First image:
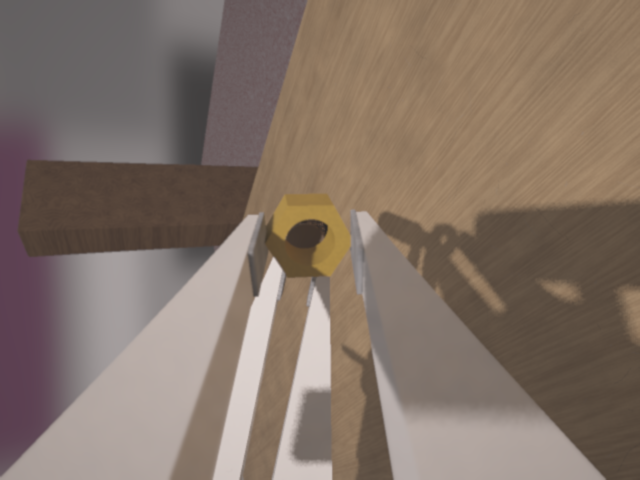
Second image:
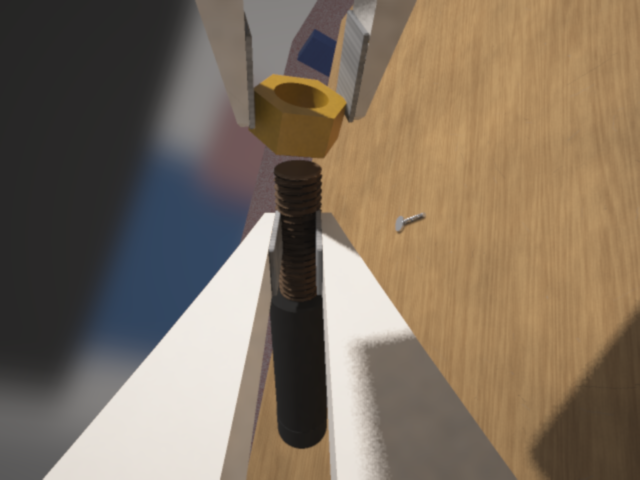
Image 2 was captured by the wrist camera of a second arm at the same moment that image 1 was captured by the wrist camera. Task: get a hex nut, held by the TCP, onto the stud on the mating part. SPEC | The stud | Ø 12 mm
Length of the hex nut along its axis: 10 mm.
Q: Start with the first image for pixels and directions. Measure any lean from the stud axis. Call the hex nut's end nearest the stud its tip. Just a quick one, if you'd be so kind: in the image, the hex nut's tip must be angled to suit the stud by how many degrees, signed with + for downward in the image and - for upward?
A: +14.1°

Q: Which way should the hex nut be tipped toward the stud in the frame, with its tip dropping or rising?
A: dropping

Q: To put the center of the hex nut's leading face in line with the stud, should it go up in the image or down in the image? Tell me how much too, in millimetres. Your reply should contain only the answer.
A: 5.3 mm down

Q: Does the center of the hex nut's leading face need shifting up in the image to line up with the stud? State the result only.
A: No

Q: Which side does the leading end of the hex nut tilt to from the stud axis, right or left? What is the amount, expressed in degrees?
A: 8.5 deg left

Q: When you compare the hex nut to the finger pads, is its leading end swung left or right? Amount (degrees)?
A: 8.1 deg left
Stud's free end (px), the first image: (305, 243)
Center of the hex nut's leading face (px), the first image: (305, 227)
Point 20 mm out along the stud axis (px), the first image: (302, 257)
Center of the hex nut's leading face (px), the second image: (294, 135)
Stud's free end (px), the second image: (297, 167)
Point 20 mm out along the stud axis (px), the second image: (296, 77)
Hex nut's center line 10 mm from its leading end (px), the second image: (301, 95)
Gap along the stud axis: 6.2 mm
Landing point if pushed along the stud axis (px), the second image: (294, 160)
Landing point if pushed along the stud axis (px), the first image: (306, 224)
